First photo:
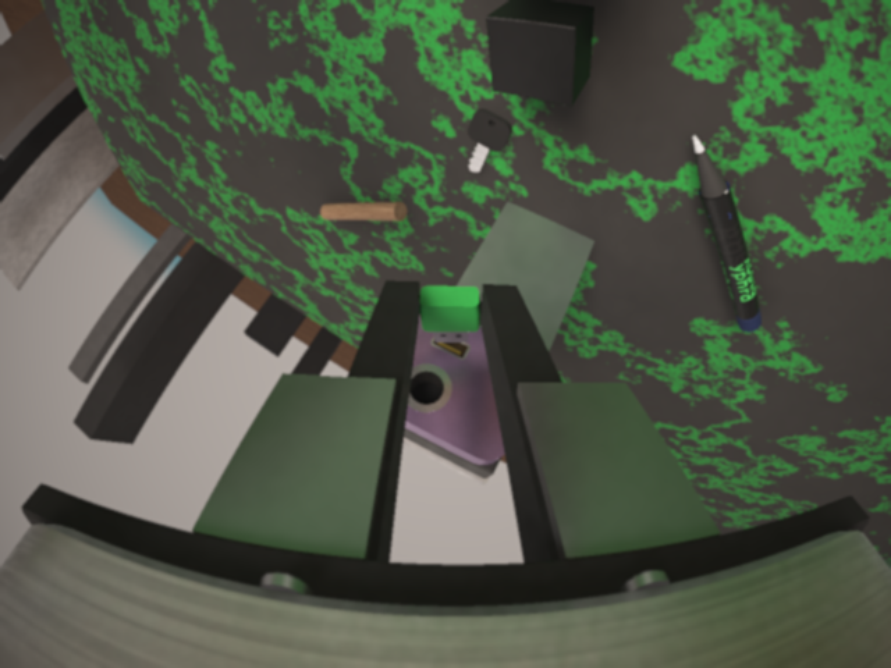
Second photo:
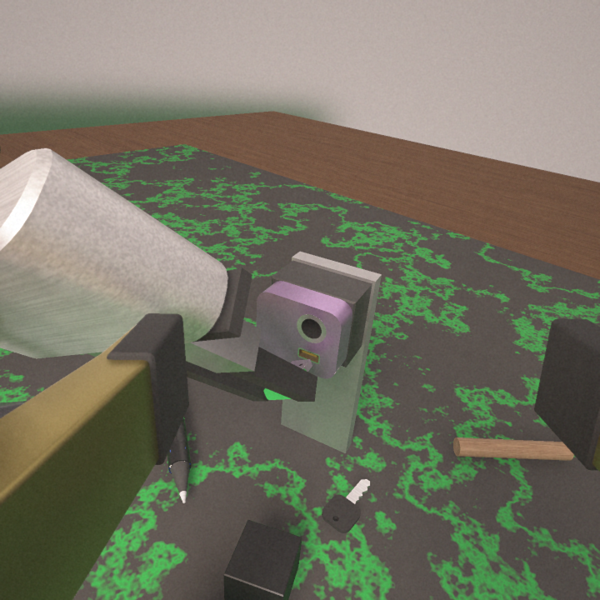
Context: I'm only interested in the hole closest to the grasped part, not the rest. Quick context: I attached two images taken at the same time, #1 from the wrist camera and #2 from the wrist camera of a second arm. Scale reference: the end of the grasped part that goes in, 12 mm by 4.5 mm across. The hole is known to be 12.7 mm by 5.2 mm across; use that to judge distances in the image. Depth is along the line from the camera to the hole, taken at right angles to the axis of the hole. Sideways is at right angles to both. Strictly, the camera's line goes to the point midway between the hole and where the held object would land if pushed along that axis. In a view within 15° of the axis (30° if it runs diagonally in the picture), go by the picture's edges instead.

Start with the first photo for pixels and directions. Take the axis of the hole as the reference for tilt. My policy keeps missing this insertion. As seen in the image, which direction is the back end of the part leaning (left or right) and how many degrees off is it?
Left, 4 degrees
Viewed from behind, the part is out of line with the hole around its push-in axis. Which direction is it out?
Counterclockwise
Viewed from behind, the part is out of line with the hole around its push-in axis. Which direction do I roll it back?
Clockwise
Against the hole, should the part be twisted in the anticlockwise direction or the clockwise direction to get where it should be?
clockwise
